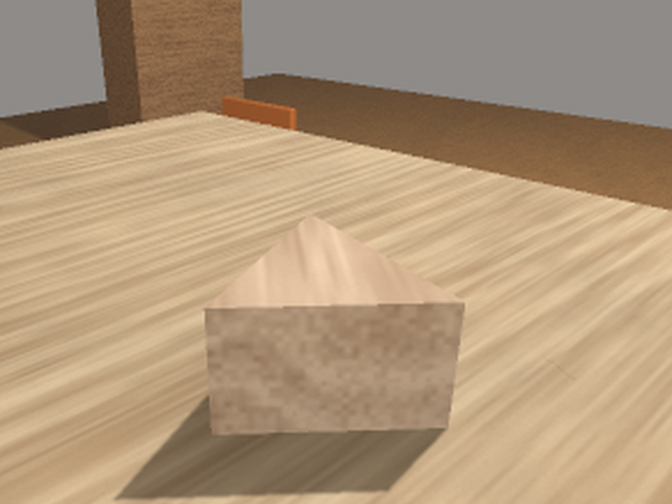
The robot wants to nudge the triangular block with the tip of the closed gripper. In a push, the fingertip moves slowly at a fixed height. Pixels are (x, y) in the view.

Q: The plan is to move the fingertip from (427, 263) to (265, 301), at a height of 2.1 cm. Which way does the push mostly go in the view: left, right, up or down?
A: left

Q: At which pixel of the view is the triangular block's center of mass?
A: (323, 329)

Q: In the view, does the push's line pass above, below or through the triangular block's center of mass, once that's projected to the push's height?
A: Above it

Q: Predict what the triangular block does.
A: It slides, and turns counterclockwise by about 40° (seen from above).
